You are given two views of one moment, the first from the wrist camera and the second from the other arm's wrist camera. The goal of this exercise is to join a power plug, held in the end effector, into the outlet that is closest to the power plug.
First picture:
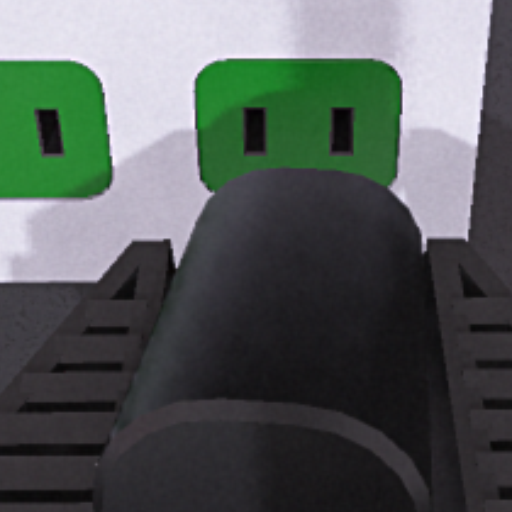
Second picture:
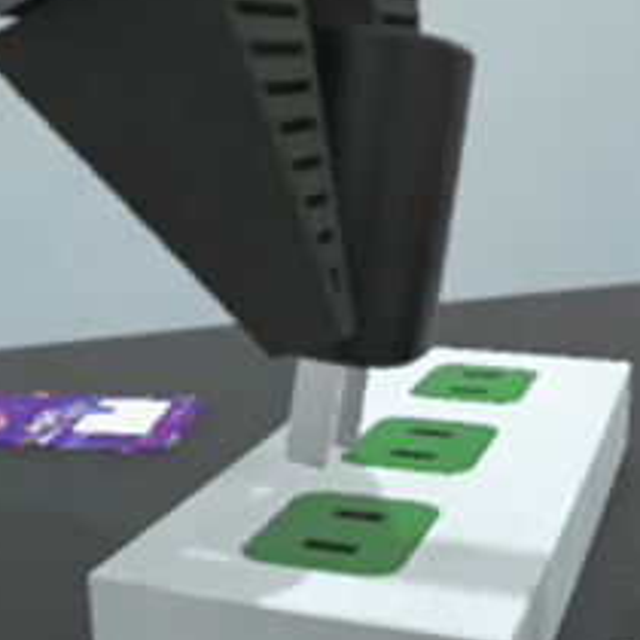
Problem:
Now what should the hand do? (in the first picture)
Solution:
Swing the power plug's tail end 6° to the right and 8° further from the camera, pivoting on its tip. Move the power plug 3 mm to the left and 3 mm nearer to the camera. Then guide it straight in.
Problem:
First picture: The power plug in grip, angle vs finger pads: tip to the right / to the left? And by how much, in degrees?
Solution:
right, 6°
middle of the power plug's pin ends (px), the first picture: (318, 195)
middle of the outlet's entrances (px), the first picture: (298, 131)
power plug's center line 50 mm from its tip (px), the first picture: (273, 448)
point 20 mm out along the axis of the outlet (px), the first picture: (298, 213)
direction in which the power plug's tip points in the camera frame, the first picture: [0.09, -0.37, 0.92]
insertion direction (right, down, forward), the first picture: [-0.01, -0.50, 0.87]
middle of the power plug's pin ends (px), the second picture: (321, 454)
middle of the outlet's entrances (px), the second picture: (344, 530)
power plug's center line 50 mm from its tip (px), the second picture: (375, 105)
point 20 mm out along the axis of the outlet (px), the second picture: (344, 400)
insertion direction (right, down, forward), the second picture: [0.04, 0.97, 0.25]
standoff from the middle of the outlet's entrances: 13 mm
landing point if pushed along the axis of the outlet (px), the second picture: (322, 534)
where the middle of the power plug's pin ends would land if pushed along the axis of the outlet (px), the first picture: (317, 146)
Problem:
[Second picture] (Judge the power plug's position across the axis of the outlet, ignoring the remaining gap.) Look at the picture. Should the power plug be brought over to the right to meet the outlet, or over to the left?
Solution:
right
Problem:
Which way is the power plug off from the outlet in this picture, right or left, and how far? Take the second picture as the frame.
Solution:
Left, 3 mm
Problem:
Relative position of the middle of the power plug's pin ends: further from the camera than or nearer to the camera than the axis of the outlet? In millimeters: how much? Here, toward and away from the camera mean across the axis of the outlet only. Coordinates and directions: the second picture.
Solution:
nearer, 2 mm
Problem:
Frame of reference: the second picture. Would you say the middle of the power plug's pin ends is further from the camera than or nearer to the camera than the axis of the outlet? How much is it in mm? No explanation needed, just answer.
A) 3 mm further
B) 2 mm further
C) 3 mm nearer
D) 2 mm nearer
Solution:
D
